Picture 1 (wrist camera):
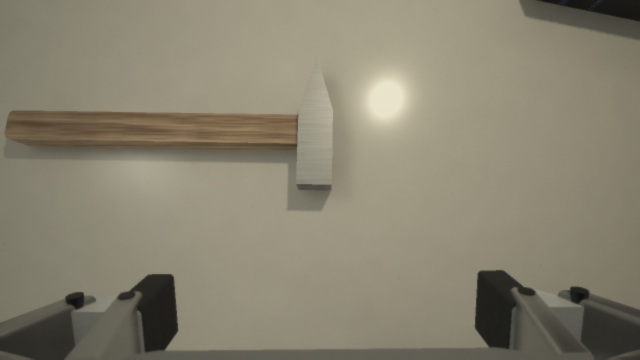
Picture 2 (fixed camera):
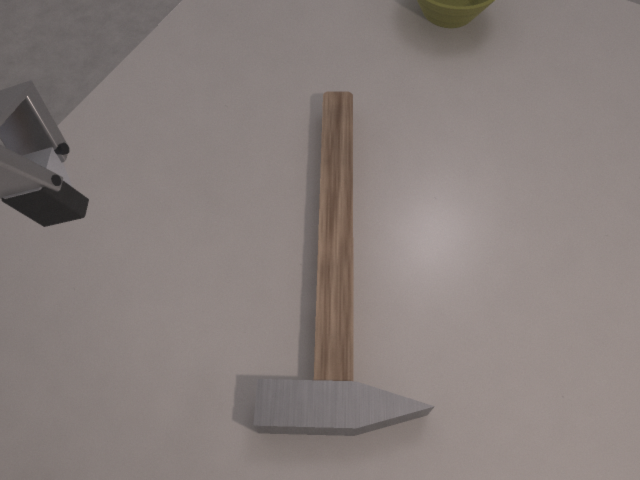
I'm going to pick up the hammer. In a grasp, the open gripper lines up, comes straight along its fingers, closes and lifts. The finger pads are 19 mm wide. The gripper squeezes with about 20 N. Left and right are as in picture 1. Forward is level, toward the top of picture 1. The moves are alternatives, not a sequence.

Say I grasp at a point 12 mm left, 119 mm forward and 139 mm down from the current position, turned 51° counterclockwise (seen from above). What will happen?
It slips out of the fingers as they lift.

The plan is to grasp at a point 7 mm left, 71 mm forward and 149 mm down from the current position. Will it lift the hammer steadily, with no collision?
Yes.

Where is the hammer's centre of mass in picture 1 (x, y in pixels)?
[294, 135]

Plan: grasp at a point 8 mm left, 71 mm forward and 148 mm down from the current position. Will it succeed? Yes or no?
Yes
